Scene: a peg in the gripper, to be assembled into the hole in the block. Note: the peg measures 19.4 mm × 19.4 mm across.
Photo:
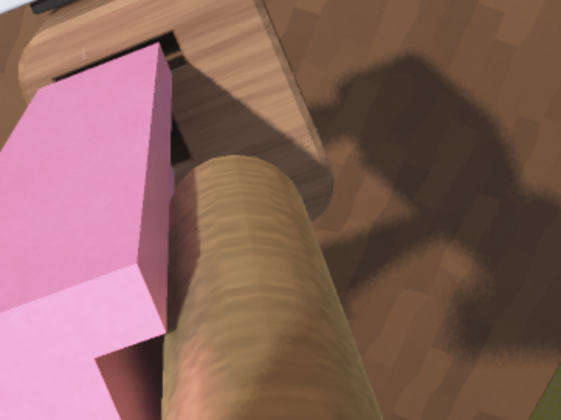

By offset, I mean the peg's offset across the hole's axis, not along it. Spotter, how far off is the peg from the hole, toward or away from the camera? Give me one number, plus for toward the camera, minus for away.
-1.4 mm
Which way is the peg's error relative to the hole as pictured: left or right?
Left
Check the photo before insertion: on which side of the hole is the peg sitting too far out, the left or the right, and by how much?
The left, 2.0 mm
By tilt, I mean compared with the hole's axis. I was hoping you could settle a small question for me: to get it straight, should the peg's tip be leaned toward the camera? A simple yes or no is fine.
Yes
